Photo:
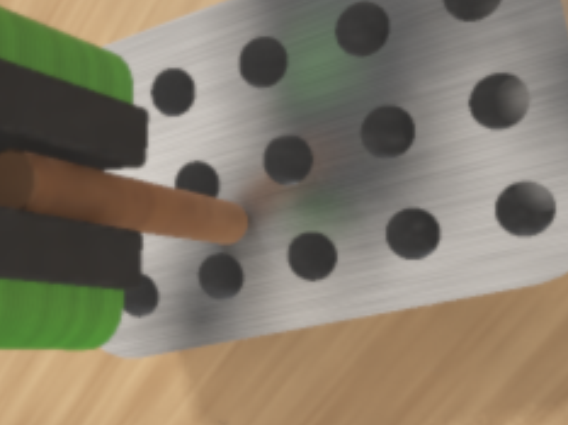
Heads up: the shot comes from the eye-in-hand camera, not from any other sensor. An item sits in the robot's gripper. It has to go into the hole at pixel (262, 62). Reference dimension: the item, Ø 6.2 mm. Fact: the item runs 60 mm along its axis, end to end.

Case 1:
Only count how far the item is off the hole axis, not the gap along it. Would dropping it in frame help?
No

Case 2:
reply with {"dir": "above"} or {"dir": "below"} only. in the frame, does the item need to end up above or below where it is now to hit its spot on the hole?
{"dir": "above"}

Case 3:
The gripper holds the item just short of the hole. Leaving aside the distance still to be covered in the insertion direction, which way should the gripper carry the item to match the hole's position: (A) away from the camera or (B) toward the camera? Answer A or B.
B

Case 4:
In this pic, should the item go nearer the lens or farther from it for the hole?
Nearer

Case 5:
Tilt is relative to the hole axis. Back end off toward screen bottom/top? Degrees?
Toward screen top, 10°
